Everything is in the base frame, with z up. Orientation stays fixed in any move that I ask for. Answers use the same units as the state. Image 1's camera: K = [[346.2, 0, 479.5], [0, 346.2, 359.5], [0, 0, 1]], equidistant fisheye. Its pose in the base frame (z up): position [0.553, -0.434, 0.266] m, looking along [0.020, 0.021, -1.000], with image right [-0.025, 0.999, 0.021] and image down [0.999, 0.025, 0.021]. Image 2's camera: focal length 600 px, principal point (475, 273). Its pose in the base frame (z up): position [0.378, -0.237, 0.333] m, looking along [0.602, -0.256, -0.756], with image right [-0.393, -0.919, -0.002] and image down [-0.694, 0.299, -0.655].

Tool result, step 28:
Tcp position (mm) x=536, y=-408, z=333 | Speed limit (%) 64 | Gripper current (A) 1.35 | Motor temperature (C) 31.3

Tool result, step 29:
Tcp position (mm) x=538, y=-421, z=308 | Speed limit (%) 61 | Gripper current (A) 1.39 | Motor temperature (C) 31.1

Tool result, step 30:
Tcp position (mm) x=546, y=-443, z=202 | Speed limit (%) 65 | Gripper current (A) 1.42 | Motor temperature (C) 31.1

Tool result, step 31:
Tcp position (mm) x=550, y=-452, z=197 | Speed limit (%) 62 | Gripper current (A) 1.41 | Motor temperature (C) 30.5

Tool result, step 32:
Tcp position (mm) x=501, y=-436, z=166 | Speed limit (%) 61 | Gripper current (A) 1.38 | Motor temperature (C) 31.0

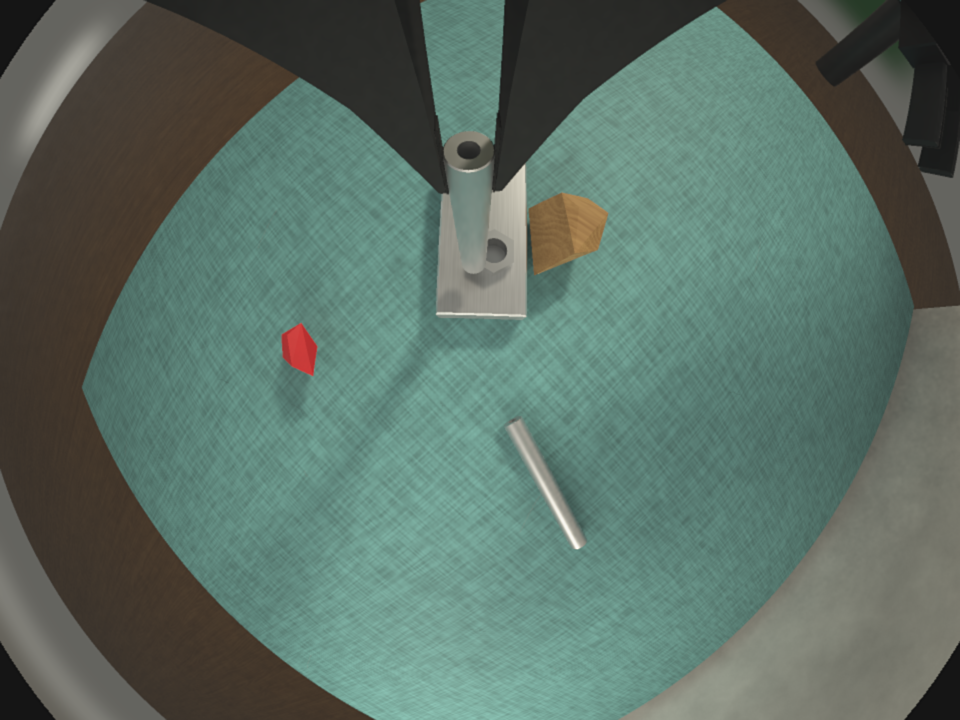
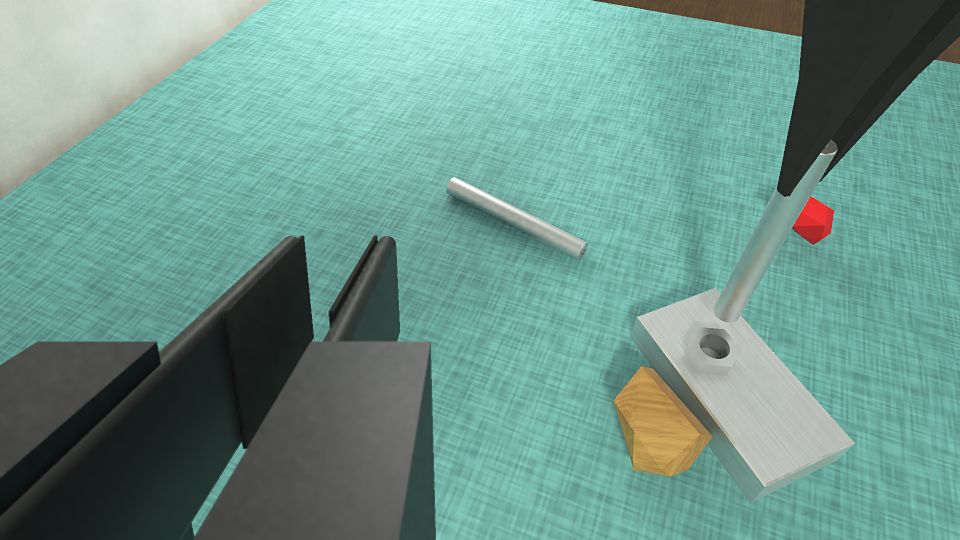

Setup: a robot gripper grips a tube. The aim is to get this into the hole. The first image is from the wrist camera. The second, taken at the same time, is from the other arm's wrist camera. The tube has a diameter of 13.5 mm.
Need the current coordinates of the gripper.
x=501, y=-436, z=166
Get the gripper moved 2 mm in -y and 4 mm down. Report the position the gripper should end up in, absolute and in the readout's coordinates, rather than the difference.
x=501, y=-438, z=162
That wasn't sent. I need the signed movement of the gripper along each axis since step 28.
x=-35, y=-28, z=-167
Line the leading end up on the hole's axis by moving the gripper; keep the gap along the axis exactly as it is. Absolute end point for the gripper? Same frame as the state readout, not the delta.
x=491, y=-424, z=166
